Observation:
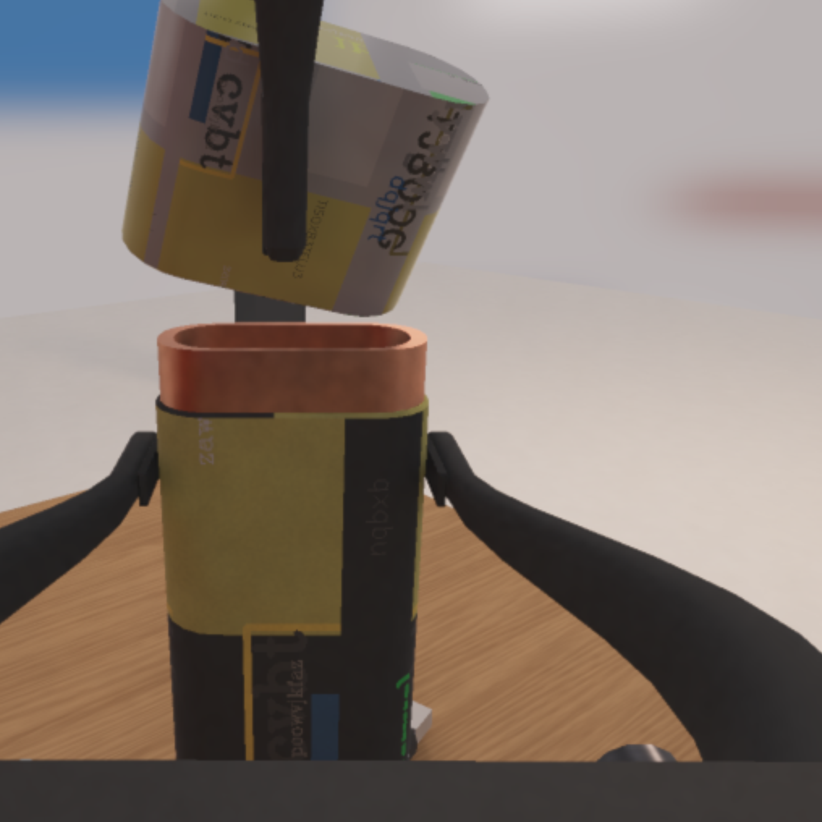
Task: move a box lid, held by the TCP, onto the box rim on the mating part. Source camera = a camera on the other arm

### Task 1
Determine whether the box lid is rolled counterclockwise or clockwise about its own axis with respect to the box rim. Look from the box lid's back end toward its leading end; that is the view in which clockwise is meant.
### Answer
counterclockwise
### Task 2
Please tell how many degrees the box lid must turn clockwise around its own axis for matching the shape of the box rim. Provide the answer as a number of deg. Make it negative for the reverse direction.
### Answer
6.1
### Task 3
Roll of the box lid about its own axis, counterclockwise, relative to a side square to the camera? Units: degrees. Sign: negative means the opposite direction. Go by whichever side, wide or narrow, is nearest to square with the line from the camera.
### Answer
9.8
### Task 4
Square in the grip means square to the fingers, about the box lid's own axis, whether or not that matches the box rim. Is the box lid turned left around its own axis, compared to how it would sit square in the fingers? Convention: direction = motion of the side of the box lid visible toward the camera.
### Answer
no
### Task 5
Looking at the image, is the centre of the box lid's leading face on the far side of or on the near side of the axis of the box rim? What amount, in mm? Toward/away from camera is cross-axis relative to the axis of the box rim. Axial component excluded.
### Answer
5.4 mm to the far side
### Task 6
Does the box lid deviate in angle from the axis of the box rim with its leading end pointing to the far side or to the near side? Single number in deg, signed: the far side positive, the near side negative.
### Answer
21.9
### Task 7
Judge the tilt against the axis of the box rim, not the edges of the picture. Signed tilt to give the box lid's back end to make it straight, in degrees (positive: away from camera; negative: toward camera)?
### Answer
+21.9°
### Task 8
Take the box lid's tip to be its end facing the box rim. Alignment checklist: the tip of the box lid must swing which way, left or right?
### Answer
right
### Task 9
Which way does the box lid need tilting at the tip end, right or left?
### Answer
Right
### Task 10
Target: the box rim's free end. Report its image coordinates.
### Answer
(292,335)
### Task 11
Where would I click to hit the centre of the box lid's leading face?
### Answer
(264,261)
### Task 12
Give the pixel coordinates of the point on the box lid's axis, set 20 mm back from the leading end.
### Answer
(302,135)
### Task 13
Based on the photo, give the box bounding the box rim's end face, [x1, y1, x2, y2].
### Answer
[157, 322, 427, 350]
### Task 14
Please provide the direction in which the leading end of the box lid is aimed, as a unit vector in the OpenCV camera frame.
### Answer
[-0.28, 0.75, 0.61]
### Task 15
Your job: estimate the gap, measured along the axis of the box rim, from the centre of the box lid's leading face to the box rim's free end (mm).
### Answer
10.3
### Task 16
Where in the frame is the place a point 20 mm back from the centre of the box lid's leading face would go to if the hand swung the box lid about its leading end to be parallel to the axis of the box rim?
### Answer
(262,120)
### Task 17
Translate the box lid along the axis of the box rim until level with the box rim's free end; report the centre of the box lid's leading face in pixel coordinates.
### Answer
(265,327)
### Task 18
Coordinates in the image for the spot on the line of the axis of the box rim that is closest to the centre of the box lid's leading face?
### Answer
(291,266)
